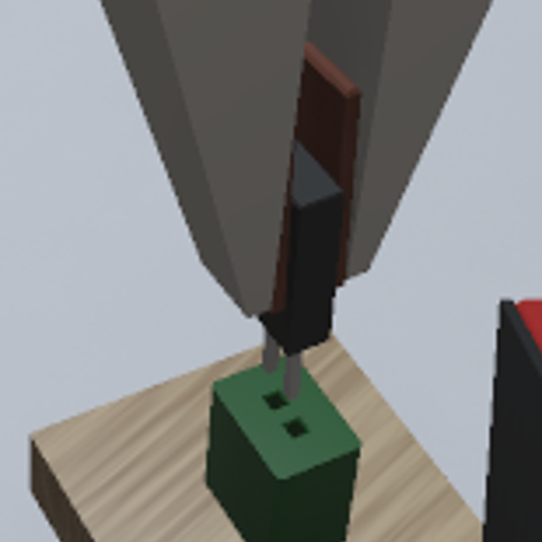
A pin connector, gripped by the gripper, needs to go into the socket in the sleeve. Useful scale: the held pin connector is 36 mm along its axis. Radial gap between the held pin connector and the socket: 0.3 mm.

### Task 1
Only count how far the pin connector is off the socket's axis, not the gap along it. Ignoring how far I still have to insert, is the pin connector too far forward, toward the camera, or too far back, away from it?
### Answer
It's too far back.

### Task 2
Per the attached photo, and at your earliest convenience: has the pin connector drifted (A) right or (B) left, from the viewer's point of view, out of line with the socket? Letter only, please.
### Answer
B

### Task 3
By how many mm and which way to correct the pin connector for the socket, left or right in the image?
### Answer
1 mm right
